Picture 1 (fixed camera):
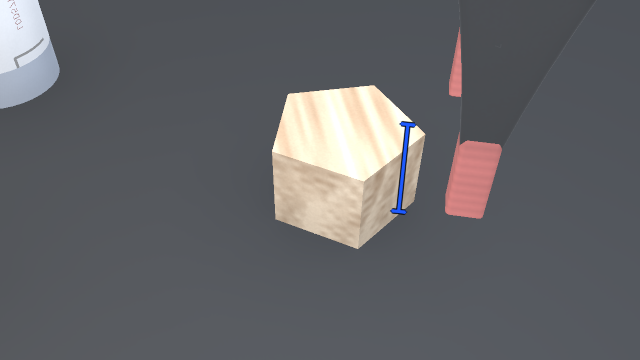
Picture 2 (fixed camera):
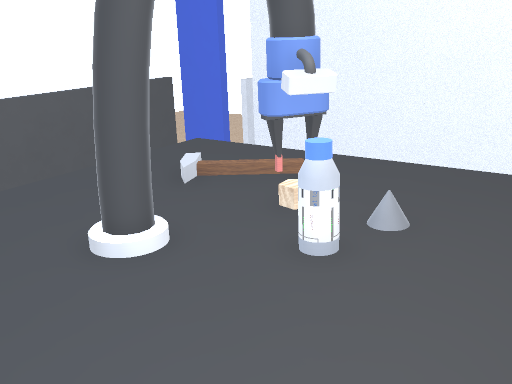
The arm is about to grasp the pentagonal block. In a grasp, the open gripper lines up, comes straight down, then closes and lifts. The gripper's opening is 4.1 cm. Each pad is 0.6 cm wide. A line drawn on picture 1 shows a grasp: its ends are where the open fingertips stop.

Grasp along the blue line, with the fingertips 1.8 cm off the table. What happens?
It slips out as the fingers close.

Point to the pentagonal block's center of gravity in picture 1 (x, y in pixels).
[342, 162]
